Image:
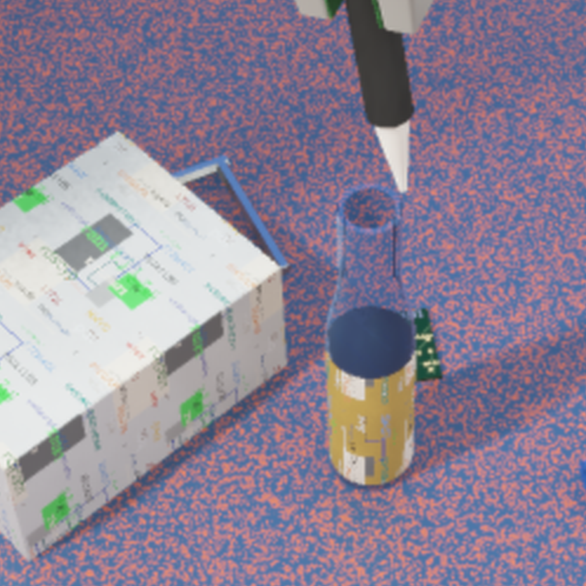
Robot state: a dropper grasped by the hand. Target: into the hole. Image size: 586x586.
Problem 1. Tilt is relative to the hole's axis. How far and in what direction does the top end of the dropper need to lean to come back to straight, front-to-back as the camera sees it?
5° toward the camera
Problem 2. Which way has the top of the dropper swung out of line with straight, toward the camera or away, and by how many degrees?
Away from the camera, 5°
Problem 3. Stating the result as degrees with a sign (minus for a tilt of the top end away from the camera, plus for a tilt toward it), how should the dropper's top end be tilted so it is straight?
+5°
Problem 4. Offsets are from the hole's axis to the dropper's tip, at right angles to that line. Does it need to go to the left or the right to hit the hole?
left
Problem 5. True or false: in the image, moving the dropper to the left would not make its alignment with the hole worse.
True
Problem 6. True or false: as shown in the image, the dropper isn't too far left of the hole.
True
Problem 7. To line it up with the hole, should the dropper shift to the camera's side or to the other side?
the camera's side
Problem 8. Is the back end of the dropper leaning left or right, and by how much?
Left, 8°
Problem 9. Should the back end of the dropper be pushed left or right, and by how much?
Right, 8°
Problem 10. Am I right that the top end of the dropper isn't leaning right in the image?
Yes
